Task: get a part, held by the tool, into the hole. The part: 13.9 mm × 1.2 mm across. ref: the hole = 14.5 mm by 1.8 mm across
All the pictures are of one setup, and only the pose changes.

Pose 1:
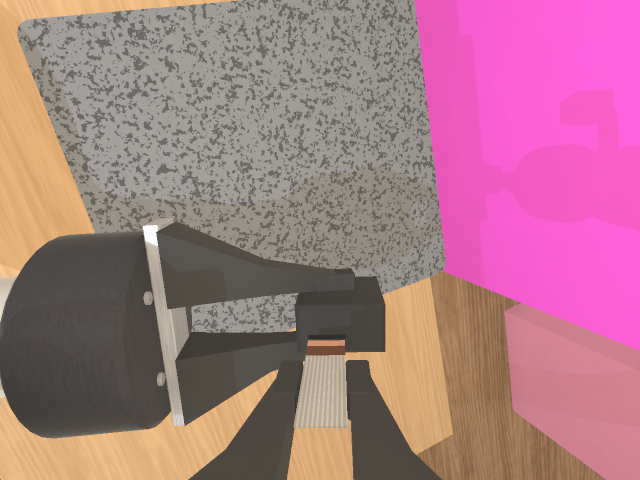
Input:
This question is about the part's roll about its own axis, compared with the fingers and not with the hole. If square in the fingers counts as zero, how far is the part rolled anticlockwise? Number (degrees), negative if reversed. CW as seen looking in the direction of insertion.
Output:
0
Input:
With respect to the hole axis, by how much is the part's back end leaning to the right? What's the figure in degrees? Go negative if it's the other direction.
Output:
0
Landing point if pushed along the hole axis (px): (326,337)

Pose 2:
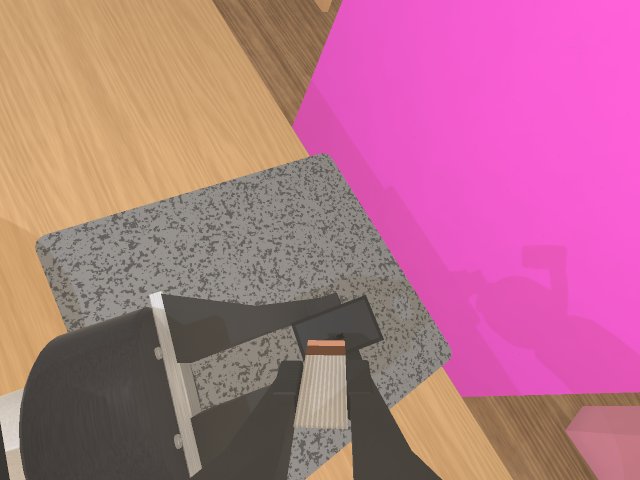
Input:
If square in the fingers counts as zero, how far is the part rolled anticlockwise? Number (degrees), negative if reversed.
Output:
-2
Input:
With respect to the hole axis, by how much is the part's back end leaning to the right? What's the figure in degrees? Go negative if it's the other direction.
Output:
-1
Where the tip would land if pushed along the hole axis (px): (327,342)
